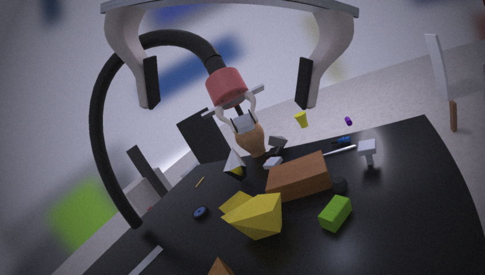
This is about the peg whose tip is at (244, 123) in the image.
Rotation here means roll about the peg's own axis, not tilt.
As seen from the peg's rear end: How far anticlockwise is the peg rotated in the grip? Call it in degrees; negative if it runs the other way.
+6
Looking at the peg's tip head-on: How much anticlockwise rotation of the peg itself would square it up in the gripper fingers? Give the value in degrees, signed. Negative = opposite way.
+6
